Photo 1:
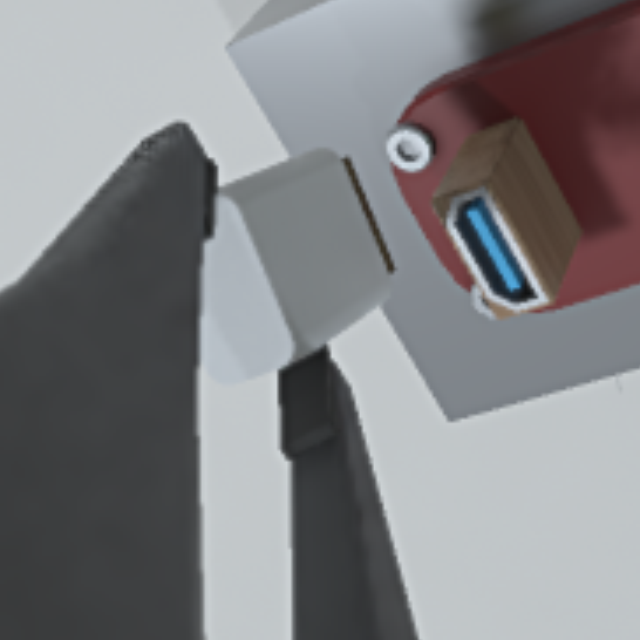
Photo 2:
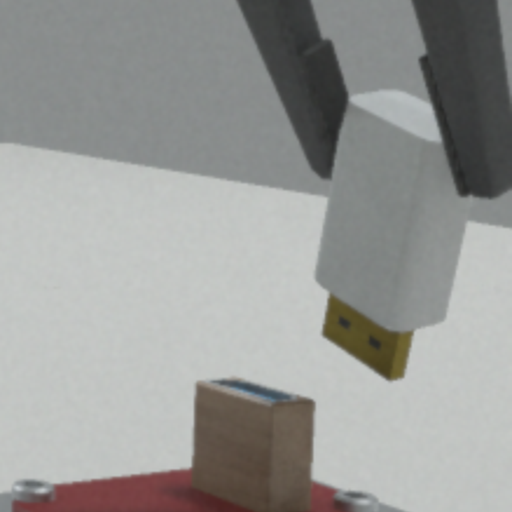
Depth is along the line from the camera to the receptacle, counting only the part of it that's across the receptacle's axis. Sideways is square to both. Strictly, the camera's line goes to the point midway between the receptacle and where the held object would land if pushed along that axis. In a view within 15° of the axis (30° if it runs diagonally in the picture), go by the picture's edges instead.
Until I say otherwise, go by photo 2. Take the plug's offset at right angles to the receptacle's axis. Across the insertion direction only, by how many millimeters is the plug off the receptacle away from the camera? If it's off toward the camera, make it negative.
-2.5 mm

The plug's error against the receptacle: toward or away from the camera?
Toward

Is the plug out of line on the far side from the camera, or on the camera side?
On the camera side, 2.5 mm.

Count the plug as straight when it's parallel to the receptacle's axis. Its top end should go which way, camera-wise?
Away from the camera.

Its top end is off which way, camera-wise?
Toward the camera.

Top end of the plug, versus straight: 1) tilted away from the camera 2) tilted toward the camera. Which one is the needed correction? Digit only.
1

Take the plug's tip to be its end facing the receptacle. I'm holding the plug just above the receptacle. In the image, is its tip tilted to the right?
No

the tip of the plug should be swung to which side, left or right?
right

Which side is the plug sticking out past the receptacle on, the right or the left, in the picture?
right

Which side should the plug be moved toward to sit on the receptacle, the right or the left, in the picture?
left
